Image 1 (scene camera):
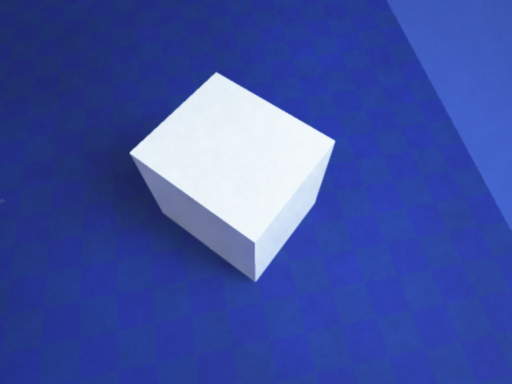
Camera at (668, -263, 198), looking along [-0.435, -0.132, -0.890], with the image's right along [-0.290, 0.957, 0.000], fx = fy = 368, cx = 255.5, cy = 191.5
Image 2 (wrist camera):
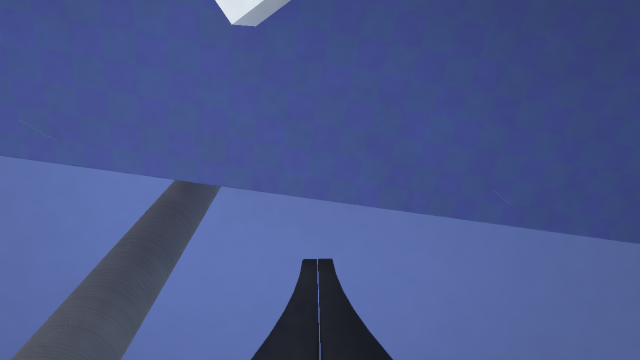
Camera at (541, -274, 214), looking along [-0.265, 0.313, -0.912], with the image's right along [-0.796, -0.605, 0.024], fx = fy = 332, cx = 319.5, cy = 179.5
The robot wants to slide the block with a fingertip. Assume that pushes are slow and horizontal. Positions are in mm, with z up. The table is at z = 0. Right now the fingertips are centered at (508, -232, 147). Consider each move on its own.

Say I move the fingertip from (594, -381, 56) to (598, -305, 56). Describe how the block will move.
It slides, and turns counterclockwise by about 25° (seen from above).

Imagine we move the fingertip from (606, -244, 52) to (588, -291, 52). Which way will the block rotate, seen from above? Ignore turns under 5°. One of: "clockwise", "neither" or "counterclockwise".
neither

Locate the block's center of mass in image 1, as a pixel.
(236, 181)

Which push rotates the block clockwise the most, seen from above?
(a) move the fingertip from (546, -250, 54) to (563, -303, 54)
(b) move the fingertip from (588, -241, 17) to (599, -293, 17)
(b)
